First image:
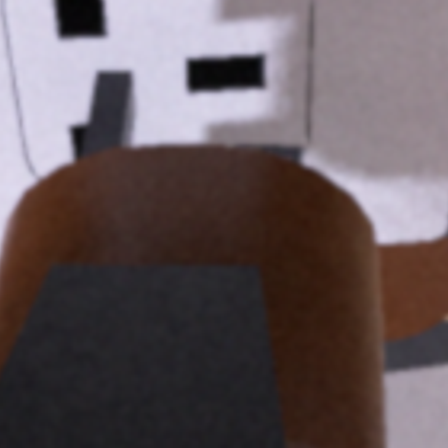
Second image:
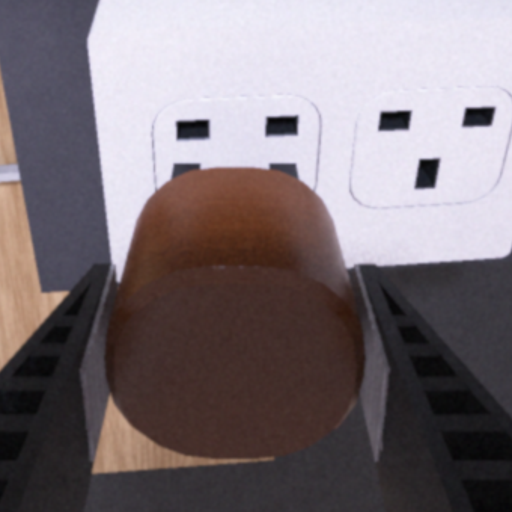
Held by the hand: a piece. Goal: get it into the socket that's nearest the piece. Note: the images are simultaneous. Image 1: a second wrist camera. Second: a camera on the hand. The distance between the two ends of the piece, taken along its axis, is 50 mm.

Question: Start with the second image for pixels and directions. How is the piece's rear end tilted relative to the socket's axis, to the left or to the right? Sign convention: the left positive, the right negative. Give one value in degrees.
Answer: 4
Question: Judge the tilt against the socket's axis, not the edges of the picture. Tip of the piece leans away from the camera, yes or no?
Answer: Yes
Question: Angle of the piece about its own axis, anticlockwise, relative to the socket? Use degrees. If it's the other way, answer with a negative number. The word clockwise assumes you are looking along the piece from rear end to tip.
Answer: 0
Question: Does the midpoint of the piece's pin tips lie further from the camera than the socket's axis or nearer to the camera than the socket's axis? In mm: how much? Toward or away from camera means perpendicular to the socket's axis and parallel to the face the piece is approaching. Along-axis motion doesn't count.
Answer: further, 3.9 mm
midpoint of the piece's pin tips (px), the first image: (205, 152)
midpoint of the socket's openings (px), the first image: (165, 77)
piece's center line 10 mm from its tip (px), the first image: (199, 218)
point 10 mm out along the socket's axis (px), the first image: (167, 131)
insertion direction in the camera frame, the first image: [-0.16, -0.62, 0.77]
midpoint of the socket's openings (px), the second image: (237, 160)
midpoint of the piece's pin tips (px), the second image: (234, 205)
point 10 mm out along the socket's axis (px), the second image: (241, 184)
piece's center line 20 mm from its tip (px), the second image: (234, 258)
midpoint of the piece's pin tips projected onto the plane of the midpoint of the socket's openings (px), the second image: (230, 174)
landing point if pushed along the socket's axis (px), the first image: (200, 86)
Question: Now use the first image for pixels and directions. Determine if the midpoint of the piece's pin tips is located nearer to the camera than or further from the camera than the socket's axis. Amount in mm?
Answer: further, 1.8 mm
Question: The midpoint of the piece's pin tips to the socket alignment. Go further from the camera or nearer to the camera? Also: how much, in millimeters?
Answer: nearer, 1.8 mm
